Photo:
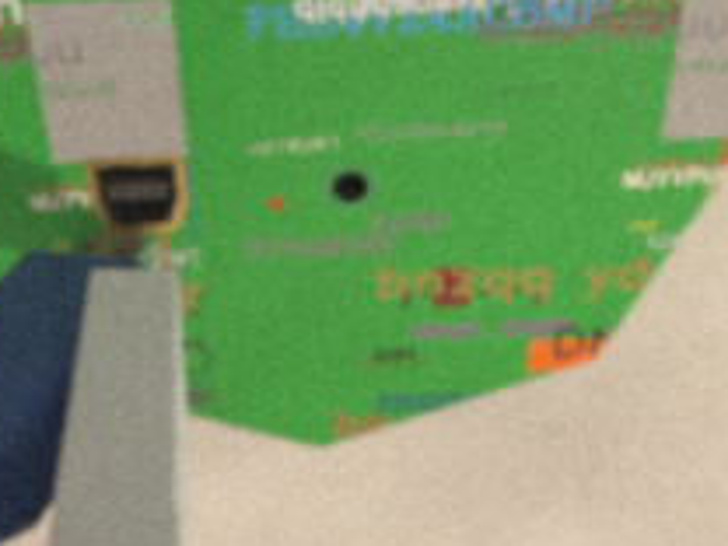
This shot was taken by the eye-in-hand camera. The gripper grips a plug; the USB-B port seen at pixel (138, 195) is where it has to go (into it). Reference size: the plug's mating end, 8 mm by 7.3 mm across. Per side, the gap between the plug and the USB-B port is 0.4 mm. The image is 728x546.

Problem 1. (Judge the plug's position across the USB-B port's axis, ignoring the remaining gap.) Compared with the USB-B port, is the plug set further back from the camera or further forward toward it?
Further back
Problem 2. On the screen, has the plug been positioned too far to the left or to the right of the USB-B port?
It has been positioned too far to the left.
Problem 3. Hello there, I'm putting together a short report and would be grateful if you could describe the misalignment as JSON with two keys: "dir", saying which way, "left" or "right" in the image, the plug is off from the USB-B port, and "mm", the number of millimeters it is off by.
{"dir": "left", "mm": 0.9}
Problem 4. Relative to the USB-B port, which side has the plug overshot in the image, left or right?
Left
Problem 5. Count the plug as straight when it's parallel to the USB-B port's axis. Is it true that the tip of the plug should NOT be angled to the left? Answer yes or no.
no
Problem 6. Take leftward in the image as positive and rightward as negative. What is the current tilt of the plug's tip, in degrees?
-14°
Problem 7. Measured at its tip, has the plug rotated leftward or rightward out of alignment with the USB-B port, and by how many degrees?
Rightward, 14°
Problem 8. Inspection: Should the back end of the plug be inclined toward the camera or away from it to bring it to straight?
The back end should be inclined 15° away from the camera.
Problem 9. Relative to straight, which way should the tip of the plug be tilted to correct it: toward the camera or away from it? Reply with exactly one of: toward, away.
toward
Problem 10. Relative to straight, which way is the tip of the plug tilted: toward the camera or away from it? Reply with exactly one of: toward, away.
away
